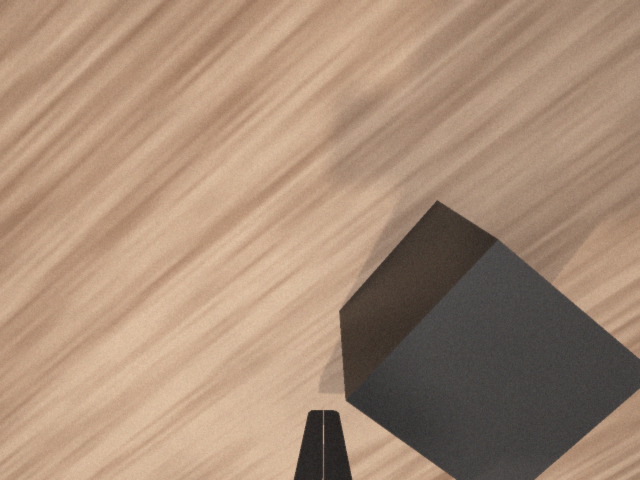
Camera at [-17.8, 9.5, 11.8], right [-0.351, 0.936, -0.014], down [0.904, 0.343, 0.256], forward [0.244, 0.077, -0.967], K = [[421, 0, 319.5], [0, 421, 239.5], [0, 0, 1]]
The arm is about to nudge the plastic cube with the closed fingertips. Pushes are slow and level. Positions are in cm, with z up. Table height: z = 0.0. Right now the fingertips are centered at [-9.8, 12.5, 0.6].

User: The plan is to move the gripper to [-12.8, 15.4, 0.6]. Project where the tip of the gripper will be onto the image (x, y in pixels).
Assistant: [452, 364]

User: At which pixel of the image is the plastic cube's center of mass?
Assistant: [464, 335]

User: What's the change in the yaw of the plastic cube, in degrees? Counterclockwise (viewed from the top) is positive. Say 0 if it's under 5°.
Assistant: 23

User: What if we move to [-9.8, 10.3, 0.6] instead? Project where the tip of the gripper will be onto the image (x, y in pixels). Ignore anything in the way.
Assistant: [258, 392]
